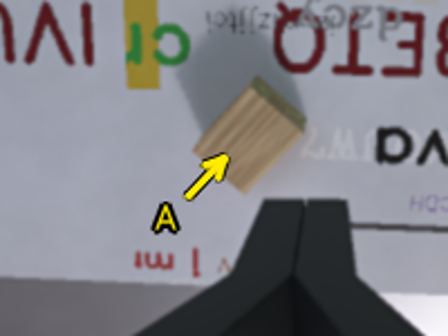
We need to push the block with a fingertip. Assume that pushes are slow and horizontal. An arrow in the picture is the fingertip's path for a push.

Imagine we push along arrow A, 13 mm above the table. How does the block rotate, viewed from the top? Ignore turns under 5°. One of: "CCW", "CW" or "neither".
neither
